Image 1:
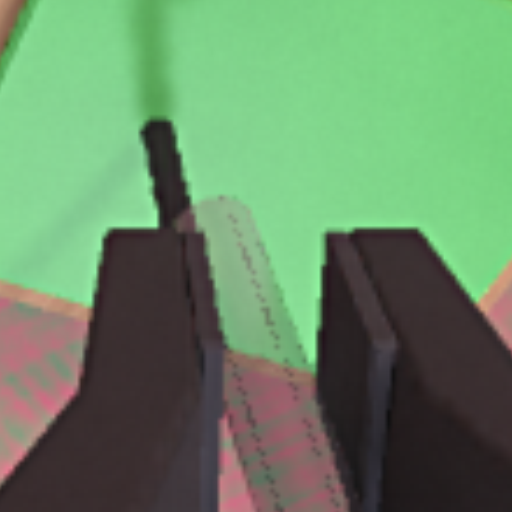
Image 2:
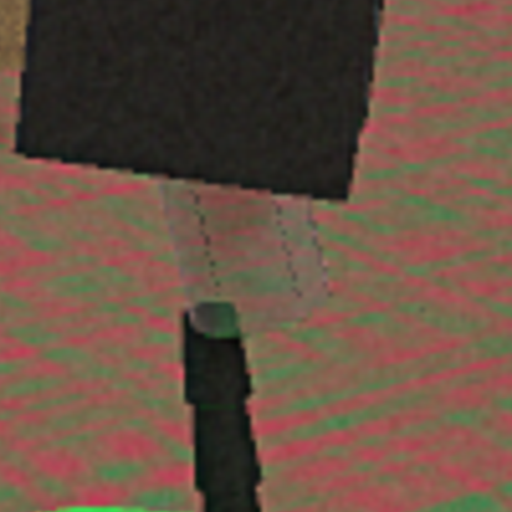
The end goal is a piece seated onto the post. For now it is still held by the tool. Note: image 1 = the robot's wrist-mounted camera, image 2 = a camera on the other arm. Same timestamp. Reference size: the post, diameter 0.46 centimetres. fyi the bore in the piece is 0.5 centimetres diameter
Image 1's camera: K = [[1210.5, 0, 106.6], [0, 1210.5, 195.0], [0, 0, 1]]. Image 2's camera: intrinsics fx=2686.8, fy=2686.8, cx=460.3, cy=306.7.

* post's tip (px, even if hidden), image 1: [183, 250]
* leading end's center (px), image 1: [212, 225]
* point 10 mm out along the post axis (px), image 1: [195, 307]
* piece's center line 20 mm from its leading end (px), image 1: [258, 363]
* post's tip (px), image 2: [208, 310]
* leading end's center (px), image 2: [261, 309]
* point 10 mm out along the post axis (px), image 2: [191, 162]
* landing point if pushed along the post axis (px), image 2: [262, 320]
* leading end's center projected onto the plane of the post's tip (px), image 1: [211, 221]

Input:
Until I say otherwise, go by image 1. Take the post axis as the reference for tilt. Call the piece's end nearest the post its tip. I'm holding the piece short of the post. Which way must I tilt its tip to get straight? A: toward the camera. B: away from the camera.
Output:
B

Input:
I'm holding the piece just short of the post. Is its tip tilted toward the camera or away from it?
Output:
Toward the camera.

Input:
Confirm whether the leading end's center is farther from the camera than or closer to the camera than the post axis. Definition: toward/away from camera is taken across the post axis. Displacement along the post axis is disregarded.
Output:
closer

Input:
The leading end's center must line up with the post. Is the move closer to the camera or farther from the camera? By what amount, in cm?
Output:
0.3 cm farther

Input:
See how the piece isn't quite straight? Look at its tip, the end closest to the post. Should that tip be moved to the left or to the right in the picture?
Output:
Right

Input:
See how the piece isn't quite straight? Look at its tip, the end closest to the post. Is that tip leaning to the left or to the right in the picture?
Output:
Left

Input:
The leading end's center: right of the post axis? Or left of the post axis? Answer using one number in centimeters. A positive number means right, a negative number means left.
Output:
0.4

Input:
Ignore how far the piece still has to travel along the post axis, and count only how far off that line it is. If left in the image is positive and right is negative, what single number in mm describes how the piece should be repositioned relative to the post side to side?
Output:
+4 mm
